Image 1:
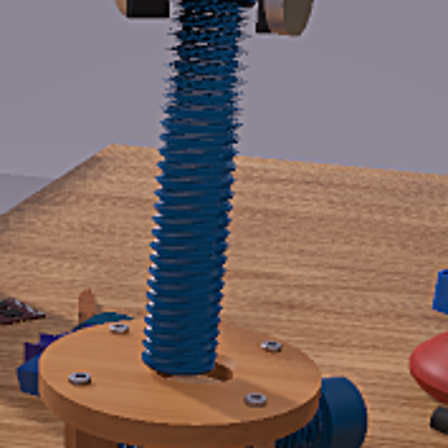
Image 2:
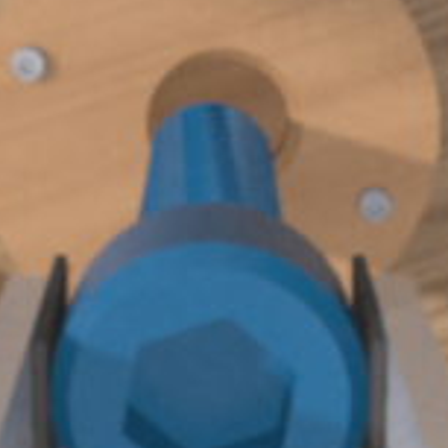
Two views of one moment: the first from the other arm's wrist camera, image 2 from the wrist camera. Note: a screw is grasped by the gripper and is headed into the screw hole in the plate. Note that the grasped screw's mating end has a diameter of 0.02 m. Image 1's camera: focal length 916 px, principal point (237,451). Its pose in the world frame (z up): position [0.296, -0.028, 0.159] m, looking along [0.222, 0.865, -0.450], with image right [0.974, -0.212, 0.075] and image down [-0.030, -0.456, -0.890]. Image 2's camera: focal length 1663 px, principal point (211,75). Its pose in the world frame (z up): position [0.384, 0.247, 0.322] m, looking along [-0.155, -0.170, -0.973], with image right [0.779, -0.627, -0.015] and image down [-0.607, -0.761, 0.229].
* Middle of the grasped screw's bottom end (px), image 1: (178,364)
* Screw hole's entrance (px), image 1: (195,366)
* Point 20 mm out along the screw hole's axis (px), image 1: (199,293)
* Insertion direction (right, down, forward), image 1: [-0.08, 0.89, 0.45]
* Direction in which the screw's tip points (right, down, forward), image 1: [-0.11, 0.91, 0.41]
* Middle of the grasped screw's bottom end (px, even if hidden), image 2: (210,161)
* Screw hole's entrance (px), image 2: (224,124)
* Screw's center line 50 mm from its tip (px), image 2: (210,247)
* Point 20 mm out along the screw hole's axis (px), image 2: (223,160)
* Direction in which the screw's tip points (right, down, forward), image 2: [0.00, -0.17, 0.99]
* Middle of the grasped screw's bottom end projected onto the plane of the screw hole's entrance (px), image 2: (210,157)
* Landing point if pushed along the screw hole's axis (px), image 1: (178,370)
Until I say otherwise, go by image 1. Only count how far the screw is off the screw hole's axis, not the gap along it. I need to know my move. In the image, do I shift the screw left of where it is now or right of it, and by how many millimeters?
Right of it, 4 mm
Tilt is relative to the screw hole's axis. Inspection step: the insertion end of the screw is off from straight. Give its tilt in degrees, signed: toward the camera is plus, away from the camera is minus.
2.6°
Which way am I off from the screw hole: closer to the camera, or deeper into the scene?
Closer to the camera.
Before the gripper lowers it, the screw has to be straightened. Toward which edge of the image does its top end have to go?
Left
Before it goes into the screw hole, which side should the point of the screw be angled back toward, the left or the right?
It should be angled back toward the right.
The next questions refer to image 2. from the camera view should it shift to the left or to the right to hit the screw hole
to the right
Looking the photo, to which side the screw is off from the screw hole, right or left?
Left
